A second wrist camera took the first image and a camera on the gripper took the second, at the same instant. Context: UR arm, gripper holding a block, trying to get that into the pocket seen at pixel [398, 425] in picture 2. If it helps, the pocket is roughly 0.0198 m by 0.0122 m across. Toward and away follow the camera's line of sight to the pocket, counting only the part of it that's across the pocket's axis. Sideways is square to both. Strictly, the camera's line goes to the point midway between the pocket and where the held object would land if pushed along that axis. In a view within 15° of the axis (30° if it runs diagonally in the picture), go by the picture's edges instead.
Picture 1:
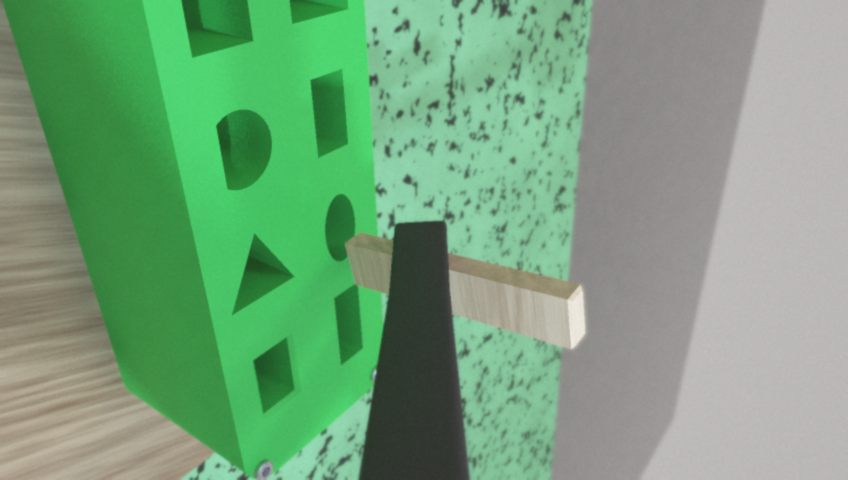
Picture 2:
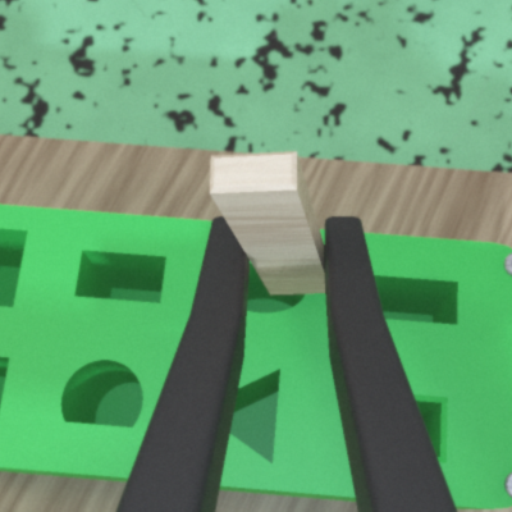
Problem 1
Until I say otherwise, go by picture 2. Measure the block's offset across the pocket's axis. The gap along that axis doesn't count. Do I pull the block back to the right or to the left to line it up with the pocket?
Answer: right
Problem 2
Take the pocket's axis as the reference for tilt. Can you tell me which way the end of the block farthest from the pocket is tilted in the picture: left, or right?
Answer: Left
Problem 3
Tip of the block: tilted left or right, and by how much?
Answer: Right by 7°
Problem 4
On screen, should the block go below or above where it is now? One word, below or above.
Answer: below
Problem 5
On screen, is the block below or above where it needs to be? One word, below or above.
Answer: above
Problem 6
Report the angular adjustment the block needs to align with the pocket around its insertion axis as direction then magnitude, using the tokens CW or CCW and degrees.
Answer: CW 5
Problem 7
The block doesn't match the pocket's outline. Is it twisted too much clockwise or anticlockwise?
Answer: anticlockwise
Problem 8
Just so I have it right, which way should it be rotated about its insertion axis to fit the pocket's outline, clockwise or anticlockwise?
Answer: Clockwise
